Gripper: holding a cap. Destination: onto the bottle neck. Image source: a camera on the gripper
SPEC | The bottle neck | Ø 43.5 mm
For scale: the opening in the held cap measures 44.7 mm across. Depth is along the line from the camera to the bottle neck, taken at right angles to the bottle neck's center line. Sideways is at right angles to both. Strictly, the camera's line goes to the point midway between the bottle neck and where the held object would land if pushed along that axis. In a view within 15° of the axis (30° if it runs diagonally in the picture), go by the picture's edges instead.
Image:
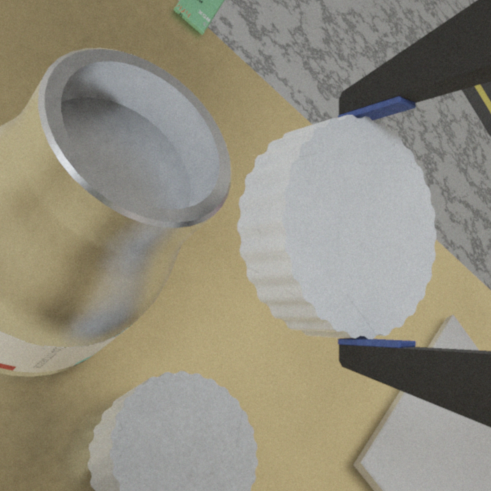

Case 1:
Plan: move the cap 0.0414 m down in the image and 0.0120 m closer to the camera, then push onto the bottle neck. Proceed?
No. That move goes the wrong way. Swing the cap's rear end 15.8° up in the image and 15.1° farther from the camera, pivoting on its lower end. Move the cap 0.0414 m up in the image and 0.0120 m closer to the camera. Then slide it straight on.
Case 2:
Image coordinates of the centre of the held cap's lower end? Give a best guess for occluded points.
[323, 234]
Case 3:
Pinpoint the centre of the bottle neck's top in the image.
[147, 134]
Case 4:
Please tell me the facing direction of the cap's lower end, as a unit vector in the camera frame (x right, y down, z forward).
[-0.70, 0.00, 0.71]
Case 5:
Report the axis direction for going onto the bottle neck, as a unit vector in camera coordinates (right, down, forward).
[-0.67, 0.37, 0.65]
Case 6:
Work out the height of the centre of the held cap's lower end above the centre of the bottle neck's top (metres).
0.0091 m
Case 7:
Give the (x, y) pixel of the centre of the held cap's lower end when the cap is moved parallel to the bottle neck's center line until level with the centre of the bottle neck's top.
[299, 250]
